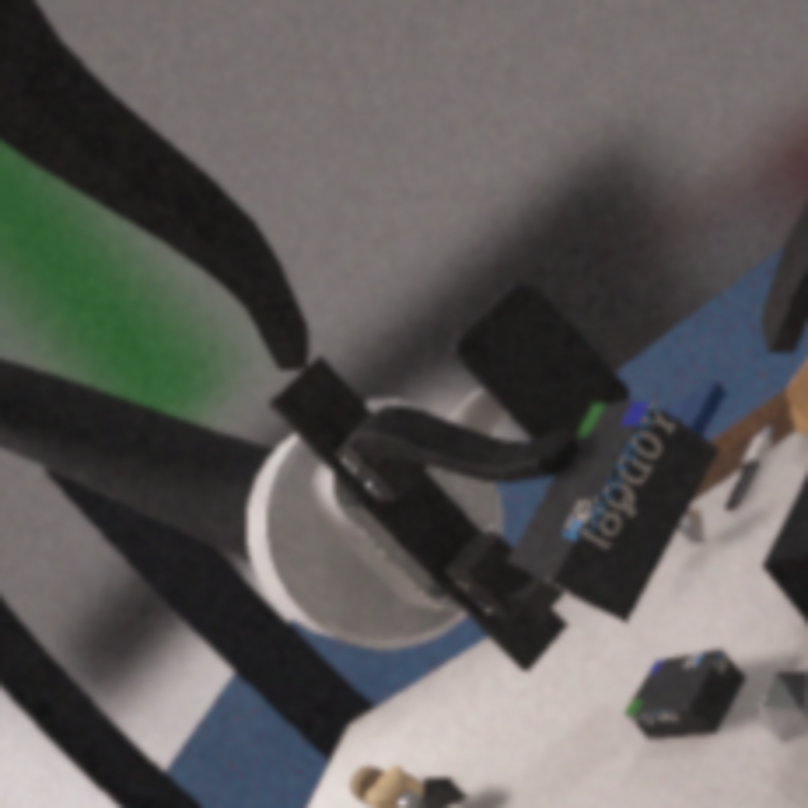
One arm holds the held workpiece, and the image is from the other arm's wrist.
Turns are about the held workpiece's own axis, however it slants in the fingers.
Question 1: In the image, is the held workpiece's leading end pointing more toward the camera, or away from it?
Toward
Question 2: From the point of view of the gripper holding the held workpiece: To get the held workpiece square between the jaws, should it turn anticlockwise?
Yes
